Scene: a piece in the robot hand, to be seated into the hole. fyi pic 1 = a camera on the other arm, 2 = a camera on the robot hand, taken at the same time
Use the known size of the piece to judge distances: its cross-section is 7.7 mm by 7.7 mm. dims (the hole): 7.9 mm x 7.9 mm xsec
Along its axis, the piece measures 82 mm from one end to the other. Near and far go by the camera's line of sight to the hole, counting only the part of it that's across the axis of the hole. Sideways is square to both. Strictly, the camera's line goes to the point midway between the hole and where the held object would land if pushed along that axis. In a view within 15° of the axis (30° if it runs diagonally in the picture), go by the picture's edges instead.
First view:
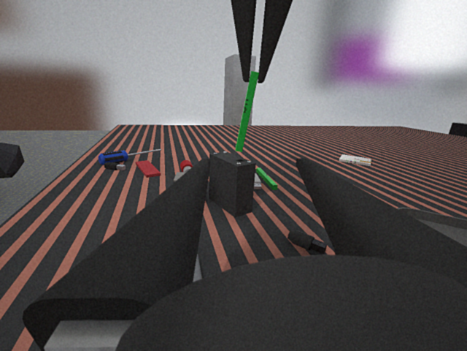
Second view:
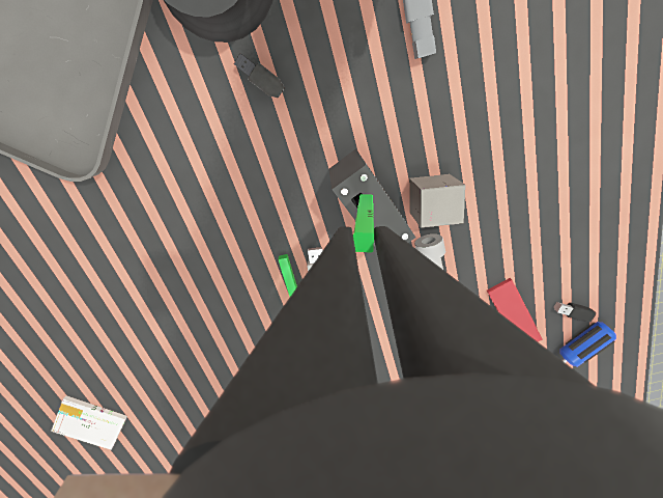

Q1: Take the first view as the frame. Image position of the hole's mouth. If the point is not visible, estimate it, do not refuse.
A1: (240, 160)

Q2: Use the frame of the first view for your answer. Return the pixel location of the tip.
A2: (238, 150)

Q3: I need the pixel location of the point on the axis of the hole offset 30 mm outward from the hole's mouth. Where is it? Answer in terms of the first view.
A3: (241, 134)

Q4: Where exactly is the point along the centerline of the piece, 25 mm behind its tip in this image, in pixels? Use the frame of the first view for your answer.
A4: (243, 128)

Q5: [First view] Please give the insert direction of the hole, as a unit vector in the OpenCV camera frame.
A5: [-0.04, 0.94, 0.33]

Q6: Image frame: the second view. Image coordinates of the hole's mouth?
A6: (359, 200)

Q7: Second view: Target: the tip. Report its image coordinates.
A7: (366, 201)

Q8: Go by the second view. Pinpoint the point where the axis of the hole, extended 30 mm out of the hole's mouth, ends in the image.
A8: (365, 216)

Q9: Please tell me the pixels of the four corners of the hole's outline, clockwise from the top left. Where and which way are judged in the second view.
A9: (350, 199), (361, 192), (368, 201), (357, 209)

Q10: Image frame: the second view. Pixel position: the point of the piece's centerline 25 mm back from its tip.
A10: (365, 210)

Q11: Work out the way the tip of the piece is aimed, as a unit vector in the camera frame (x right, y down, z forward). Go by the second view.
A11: [0.10, -0.31, 0.94]

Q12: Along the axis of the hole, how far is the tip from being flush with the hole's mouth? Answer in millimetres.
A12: 12.6 mm

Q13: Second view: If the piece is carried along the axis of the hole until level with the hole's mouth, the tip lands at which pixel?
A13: (363, 195)

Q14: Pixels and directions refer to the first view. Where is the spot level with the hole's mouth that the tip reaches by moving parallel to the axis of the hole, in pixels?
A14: (238, 161)

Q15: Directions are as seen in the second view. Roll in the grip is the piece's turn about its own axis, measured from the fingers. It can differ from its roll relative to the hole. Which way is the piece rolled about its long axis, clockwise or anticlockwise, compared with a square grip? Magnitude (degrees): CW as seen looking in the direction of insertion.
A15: 0°

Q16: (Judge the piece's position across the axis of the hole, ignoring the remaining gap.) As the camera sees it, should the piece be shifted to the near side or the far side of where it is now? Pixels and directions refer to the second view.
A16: the far side

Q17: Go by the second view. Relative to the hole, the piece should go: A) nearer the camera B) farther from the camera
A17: B

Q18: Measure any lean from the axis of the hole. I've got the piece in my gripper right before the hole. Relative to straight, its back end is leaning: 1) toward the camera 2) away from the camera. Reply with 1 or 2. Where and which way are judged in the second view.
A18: 1

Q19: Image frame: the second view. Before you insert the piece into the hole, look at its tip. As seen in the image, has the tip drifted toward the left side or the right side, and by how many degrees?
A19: The right side, 5 degrees

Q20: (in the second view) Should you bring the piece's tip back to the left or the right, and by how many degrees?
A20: The left, 5°

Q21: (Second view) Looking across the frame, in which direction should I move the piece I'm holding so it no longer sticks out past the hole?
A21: To the left.

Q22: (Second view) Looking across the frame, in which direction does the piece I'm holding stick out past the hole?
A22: To the right.

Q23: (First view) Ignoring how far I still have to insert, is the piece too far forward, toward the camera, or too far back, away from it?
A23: It's too far forward.
